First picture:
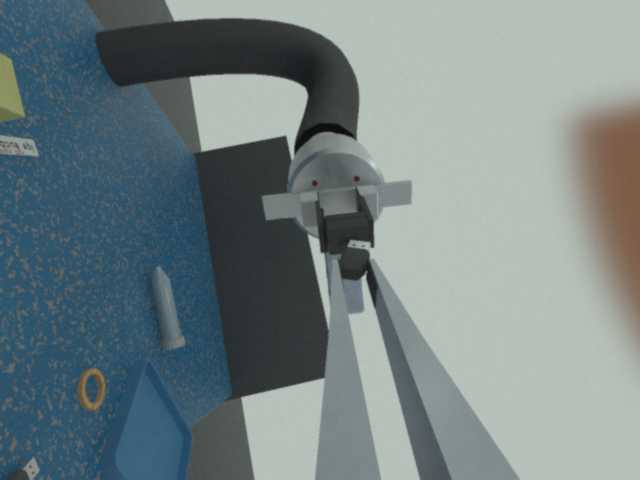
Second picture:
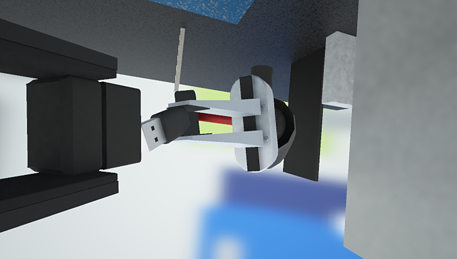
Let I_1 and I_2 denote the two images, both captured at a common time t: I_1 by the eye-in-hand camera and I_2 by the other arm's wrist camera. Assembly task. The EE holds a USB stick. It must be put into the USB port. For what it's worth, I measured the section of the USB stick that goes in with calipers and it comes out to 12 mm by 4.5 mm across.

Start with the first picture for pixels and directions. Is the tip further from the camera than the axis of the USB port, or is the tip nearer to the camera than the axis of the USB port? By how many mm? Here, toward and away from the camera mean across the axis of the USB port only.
nearer, 2.2 mm
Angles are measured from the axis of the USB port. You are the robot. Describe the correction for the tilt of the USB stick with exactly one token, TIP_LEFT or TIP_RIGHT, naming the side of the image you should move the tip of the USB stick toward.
TIP_LEFT
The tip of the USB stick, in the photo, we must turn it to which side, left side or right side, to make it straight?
left
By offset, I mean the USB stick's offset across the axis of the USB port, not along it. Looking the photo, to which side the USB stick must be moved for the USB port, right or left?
Left
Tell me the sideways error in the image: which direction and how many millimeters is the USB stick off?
Right, 6.0 mm
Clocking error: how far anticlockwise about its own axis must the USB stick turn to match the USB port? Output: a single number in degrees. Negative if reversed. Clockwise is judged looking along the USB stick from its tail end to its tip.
5.3
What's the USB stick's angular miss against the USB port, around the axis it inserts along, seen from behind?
5.3 degrees clockwise
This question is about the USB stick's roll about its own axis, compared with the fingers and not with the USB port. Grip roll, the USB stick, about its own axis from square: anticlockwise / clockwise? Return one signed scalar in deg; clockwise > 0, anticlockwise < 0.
-0.1
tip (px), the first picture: [360, 244]
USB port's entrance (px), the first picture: [348, 240]
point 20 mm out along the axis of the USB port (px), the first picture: [352, 256]
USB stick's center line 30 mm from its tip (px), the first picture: [350, 271]
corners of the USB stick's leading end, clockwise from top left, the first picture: [350, 239], [370, 242], [370, 249], [349, 246]
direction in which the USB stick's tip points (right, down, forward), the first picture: [0.26, -0.47, 0.84]
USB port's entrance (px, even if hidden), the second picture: [121, 125]
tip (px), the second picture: [141, 138]
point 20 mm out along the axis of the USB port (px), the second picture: [159, 125]
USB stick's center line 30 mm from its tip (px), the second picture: [180, 119]
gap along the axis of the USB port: 12.5 mm
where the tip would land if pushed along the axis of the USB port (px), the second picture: [115, 140]
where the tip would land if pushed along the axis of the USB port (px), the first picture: [357, 234]
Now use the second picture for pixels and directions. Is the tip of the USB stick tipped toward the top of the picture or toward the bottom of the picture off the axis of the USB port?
down
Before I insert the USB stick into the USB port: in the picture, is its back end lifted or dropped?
Lifted
